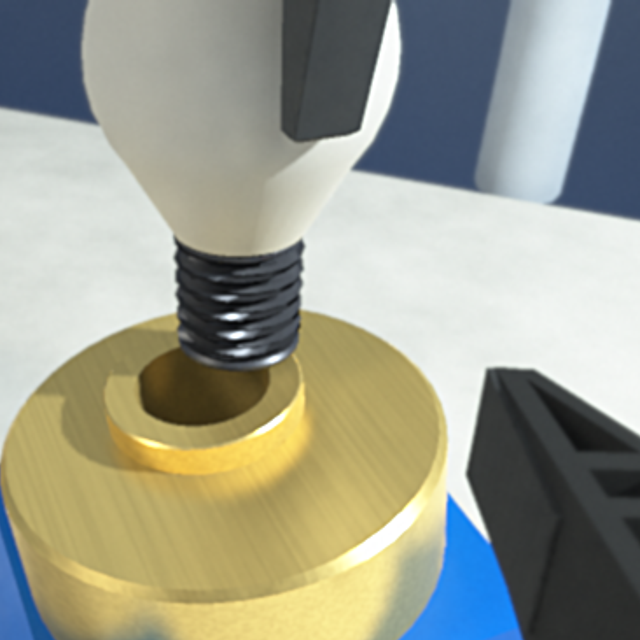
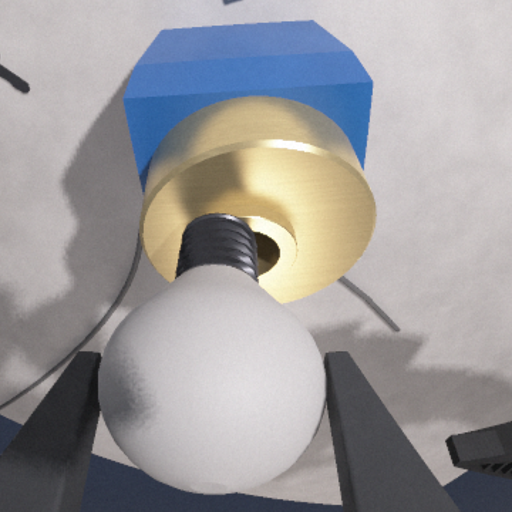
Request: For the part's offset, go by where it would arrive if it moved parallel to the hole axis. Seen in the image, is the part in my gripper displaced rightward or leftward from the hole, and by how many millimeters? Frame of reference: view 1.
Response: Rightward, 8.5 mm

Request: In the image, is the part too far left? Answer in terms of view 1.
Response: No

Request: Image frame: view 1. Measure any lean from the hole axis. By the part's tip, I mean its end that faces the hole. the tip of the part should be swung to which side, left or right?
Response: right

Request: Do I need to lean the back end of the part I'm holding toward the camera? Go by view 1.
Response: Yes.

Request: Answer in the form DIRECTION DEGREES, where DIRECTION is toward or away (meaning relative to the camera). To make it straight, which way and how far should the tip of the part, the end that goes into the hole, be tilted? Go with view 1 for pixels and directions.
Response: away 4

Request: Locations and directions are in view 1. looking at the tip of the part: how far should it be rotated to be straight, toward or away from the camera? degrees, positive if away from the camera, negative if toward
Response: +4°

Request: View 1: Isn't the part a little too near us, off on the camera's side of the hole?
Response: No

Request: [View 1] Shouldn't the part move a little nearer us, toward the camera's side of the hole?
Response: Yes
